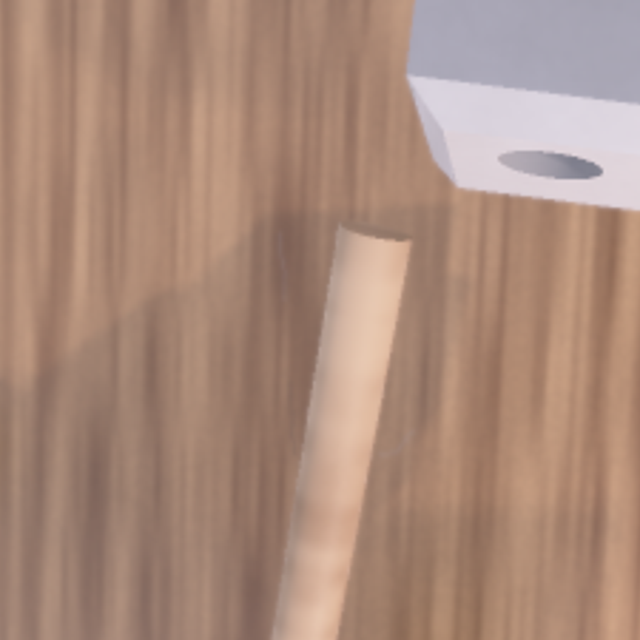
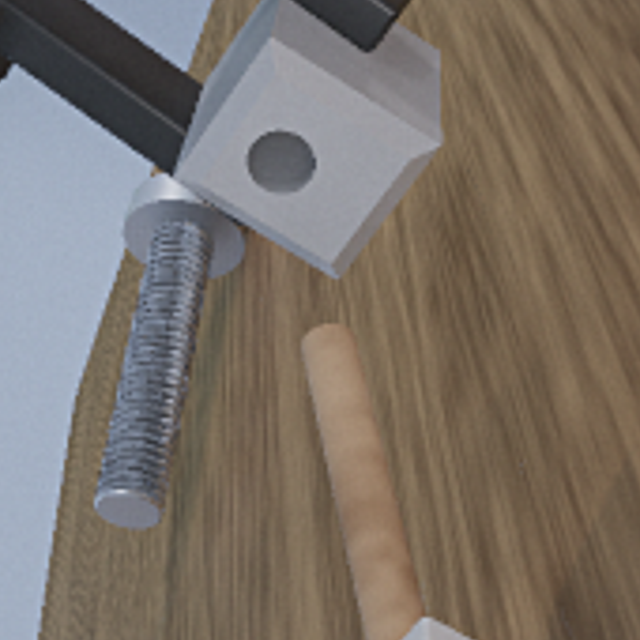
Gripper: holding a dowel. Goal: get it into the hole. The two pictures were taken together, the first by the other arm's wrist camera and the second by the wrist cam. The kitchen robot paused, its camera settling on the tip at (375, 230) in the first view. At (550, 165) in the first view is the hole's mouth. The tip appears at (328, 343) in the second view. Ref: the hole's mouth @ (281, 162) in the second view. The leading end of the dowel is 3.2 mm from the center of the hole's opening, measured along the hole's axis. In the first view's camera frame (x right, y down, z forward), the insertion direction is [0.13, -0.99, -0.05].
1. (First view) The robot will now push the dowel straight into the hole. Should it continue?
No. Swing the dowel's rear end 4 deg to the right and 20 deg toward the viewer, pivoting on its tip. Shift the dowel 11.4 mm to the right and 15.0 mm toward the viewer. Then push it straight in.
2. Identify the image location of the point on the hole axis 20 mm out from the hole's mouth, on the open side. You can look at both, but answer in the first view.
(510, 478)
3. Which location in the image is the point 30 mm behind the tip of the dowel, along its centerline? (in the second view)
(386, 584)
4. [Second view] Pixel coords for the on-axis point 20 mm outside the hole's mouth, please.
(262, 257)
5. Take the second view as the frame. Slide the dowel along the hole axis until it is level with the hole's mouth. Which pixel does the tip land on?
(330, 327)
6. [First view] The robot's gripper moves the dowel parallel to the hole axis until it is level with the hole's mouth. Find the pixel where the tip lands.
(380, 188)
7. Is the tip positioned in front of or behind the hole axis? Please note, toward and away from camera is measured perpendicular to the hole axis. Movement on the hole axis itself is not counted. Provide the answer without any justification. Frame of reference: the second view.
behind
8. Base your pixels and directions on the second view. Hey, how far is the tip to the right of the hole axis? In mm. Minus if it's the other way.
+7.2
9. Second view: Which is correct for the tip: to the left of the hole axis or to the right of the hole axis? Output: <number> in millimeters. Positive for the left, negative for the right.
-7.2
